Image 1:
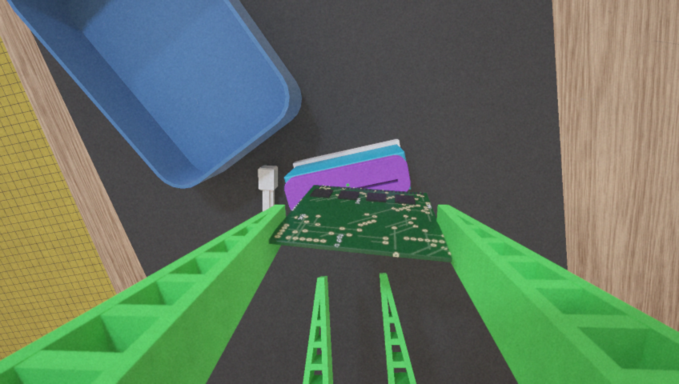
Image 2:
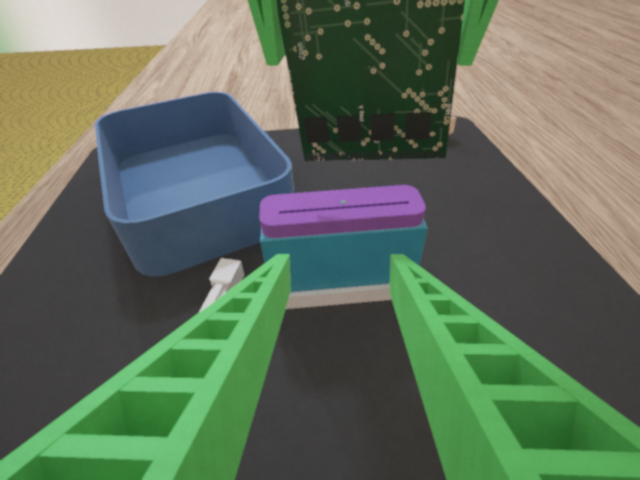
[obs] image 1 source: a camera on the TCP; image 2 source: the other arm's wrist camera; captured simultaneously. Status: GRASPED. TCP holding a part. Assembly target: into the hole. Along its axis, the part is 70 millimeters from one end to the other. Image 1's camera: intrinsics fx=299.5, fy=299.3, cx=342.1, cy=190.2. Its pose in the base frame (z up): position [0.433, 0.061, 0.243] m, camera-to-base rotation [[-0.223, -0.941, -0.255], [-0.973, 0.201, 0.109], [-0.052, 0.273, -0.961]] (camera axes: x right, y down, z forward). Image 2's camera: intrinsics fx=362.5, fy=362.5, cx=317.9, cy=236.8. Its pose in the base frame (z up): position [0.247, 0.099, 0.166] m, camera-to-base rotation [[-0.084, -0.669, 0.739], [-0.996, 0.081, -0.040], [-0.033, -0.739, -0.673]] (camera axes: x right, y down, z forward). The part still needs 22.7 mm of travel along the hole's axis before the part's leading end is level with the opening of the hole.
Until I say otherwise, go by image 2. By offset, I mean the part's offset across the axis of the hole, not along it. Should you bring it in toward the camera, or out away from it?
In toward the camera
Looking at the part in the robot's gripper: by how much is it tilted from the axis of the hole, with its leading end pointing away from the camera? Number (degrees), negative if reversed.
1
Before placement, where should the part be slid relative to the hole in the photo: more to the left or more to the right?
It should be slid more to the left.
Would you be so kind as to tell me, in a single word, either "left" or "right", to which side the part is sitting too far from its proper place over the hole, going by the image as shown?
right
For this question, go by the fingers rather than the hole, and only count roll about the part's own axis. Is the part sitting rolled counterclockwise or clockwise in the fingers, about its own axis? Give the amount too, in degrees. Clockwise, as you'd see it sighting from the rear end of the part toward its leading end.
Clockwise, 3°
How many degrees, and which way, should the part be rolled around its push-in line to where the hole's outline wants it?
15° counterclockwise.
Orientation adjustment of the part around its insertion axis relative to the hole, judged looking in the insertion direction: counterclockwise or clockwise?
counterclockwise
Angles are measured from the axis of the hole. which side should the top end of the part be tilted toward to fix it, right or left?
right
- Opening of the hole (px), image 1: (349, 190)
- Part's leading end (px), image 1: (368, 189)
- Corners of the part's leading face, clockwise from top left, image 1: (315, 184), (424, 192), (424, 195), (315, 187)
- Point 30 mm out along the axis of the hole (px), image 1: (347, 205)
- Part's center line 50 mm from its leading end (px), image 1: (360, 226)
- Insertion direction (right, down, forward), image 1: [0.05, -0.27, 0.96]
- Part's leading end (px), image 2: (372, 159)
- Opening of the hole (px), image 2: (344, 207)
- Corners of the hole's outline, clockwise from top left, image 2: (280, 211), (407, 201), (408, 203), (280, 213)
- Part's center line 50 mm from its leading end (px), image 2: (368, 36)
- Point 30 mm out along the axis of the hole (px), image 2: (345, 151)
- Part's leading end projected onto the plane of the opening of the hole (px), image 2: (369, 200)
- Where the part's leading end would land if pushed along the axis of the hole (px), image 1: (367, 180)
